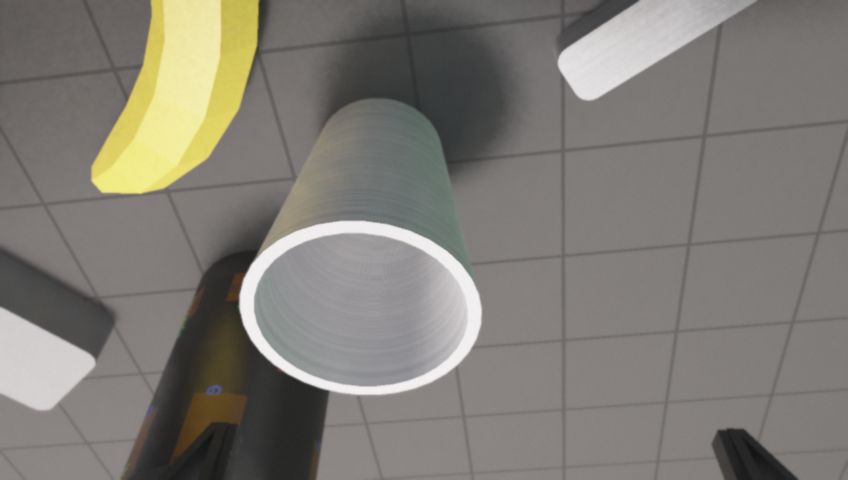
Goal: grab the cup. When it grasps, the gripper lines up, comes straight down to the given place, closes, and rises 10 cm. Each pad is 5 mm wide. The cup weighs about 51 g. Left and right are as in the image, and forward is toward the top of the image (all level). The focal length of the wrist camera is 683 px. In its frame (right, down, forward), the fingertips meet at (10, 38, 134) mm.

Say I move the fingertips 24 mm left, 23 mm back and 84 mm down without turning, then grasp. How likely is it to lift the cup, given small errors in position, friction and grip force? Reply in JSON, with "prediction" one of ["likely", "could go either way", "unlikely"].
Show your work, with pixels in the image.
Open fingertips: (235, 250) and (530, 253)
Their height above the table: 55 mm
Way in: clear.
The fingers overlap it by 31 mm from their tips.
Width at the pads: 63 mm
Once gripped, the pads press on it about 10° from head-on.
Weight: about 51 g
Center of mass: (372, 220), 4 mm horizontally from the middle of where it's gripped
The pads can hold that.
Answer: {"prediction": "likely"}
